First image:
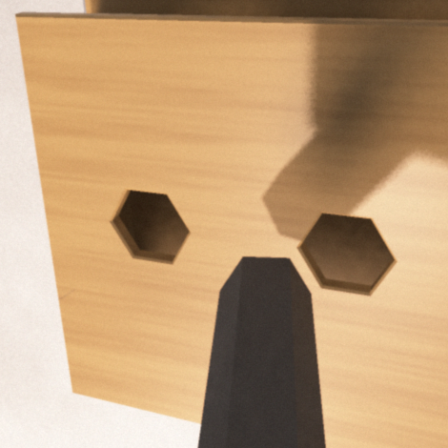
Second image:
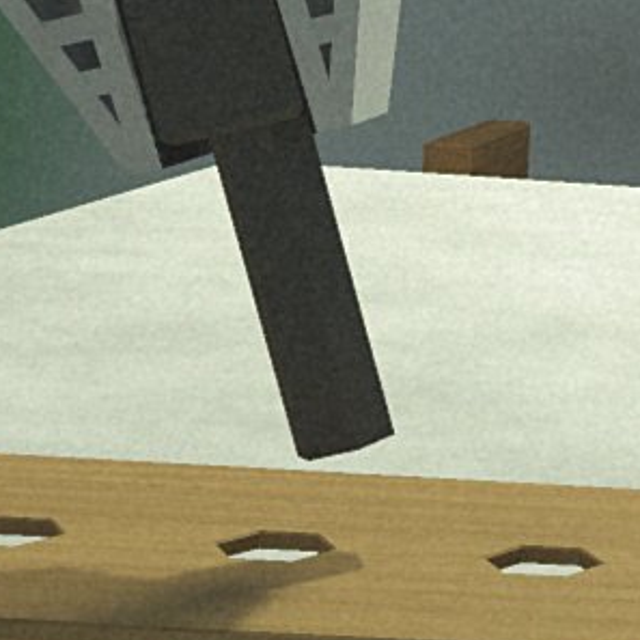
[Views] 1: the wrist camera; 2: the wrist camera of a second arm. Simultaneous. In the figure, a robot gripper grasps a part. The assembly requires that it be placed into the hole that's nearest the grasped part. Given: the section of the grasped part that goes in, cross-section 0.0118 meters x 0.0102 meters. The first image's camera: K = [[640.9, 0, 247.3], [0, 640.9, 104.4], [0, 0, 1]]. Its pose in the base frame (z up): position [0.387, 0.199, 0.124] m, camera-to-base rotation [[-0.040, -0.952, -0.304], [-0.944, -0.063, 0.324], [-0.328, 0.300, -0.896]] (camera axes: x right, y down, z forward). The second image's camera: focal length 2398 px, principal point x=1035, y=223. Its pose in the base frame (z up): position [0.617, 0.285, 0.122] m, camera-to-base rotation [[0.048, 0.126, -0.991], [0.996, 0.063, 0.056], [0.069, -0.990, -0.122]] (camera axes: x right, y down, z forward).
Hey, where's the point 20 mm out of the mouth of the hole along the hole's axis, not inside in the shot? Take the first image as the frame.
x=312, y=343
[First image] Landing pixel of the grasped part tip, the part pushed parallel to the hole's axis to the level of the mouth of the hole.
x=291, y=243
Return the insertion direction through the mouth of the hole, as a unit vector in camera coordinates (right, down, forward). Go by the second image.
[-0.07, 0.99, 0.12]
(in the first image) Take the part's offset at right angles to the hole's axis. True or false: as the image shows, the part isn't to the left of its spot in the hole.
False
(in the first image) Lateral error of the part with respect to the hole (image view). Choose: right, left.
Left
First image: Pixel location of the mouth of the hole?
x=345, y=254
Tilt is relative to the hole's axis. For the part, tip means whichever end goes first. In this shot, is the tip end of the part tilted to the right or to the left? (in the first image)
It's tilted to the left.
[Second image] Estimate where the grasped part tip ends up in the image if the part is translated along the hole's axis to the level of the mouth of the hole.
x=342, y=550
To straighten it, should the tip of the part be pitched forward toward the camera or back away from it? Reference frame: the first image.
The tip should be pitched forward toward the camera.
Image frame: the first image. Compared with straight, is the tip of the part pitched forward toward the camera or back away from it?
The tip is pitched back away from the camera.
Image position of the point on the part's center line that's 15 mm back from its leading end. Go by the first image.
x=263, y=373
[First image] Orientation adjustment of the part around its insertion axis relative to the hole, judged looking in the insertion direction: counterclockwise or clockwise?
counterclockwise
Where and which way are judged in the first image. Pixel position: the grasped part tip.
x=265, y=292
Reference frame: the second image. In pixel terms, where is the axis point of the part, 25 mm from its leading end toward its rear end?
x=289, y=238
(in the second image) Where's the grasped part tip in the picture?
x=346, y=445
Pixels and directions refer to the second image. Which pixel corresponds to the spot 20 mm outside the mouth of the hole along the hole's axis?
x=279, y=377
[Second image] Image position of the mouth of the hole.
x=274, y=545
